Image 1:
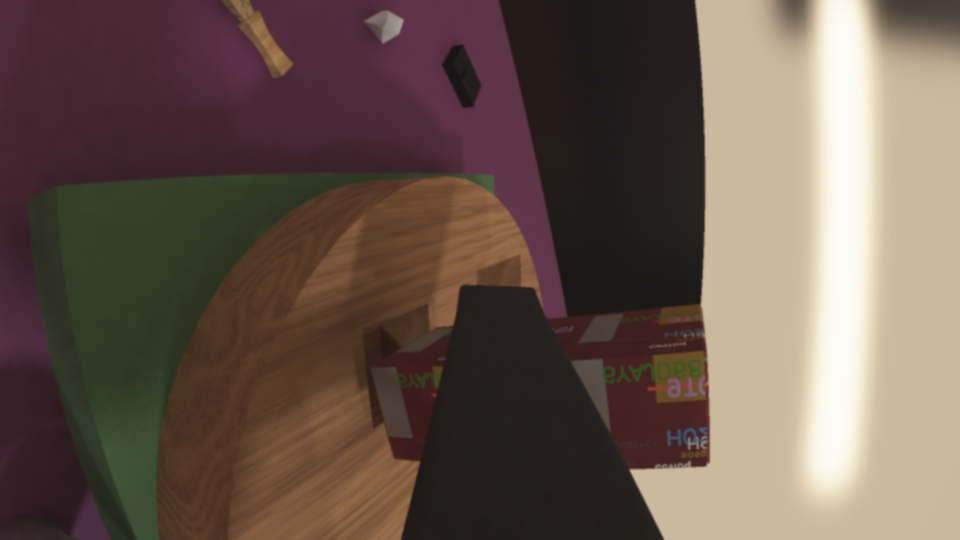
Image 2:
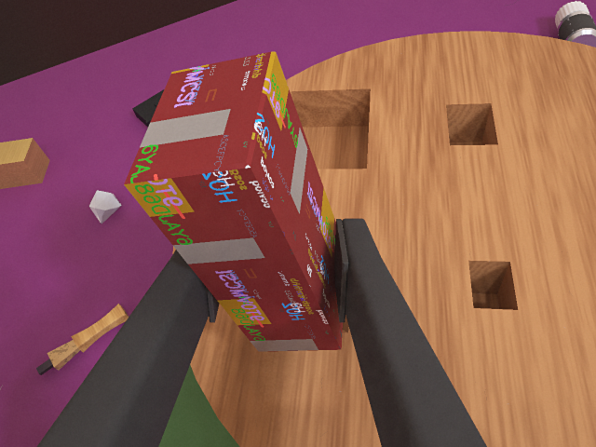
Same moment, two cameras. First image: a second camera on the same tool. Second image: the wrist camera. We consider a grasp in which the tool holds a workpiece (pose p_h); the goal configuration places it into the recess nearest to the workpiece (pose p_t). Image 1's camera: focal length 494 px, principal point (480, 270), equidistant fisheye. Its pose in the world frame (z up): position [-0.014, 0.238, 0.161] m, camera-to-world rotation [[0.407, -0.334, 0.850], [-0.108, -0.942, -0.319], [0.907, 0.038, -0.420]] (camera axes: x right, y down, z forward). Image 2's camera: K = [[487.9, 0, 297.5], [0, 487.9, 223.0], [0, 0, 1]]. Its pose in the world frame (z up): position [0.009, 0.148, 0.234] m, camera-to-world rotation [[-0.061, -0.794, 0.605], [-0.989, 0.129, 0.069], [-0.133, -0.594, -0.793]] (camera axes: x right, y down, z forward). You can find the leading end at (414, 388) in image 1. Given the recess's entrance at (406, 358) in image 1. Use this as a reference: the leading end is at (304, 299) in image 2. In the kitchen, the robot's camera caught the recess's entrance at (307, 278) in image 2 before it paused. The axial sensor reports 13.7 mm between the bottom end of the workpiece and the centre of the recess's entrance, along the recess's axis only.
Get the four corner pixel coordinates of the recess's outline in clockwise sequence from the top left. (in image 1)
(366, 332), (432, 303), (437, 379), (376, 421)

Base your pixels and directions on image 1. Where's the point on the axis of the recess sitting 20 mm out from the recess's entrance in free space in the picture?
(457, 366)

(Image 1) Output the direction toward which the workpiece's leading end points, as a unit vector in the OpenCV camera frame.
[-0.90, 0.11, 0.42]

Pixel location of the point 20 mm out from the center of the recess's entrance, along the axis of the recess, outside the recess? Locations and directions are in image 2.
(301, 249)

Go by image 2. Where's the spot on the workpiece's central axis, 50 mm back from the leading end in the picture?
(256, 208)

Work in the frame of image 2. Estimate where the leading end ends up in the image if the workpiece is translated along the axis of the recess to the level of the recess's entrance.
(309, 317)

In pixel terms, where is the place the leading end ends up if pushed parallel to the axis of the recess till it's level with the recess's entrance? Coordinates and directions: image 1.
(378, 381)

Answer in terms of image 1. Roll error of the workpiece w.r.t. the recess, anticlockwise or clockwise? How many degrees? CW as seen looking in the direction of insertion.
anticlockwise, 1.4°

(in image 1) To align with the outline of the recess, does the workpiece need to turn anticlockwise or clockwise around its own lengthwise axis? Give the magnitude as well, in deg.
clockwise, 1.4°

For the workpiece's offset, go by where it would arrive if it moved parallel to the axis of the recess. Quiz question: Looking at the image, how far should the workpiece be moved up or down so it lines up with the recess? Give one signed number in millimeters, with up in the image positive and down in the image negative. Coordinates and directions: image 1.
+9 mm

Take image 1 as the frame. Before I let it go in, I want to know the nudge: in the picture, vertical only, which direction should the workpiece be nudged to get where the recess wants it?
Up

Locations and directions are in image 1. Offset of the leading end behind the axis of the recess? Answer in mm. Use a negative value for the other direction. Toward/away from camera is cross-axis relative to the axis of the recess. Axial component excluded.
-14

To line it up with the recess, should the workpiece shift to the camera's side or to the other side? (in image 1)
the other side

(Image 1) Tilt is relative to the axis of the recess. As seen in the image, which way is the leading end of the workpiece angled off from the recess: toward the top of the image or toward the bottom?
bottom

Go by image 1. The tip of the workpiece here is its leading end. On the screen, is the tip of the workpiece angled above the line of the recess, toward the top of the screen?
No

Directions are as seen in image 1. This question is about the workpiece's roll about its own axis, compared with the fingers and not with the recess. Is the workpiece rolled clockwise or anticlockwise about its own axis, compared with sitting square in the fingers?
clockwise

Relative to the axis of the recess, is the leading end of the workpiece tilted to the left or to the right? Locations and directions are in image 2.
right

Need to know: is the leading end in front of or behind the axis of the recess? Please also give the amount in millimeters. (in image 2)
in front, 16 mm

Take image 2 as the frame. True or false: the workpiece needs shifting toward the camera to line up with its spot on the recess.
False
